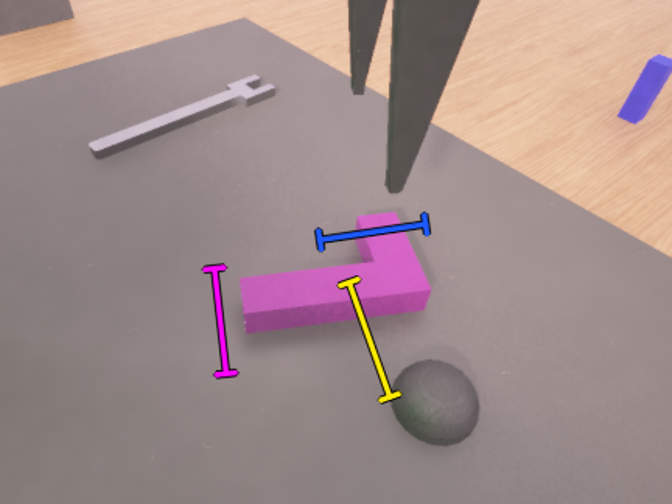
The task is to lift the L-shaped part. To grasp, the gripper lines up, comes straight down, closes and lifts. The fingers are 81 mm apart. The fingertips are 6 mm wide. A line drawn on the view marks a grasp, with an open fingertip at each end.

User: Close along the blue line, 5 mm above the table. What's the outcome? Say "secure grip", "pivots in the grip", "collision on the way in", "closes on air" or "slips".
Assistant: secure grip
